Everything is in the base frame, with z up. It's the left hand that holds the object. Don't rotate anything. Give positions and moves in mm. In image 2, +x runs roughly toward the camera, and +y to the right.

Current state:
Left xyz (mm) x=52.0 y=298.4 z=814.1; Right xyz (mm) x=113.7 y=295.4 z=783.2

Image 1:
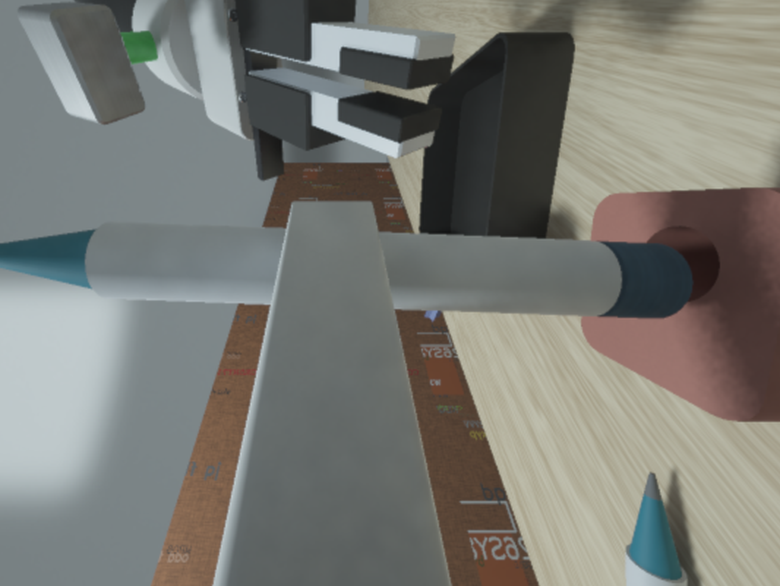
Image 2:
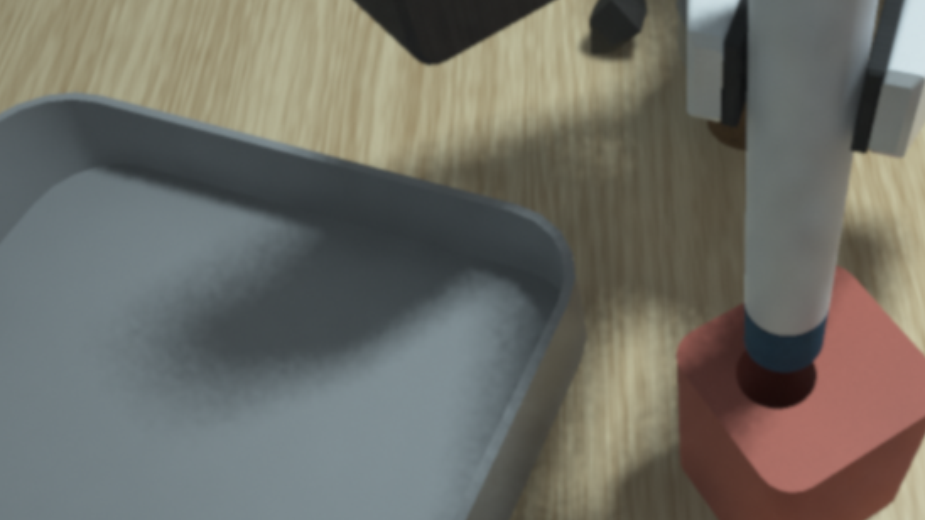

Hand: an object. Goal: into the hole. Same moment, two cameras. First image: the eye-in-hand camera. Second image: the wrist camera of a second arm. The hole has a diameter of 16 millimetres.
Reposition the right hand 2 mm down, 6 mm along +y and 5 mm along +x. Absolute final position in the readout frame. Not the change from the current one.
x=118.7 y=301.4 z=781.2
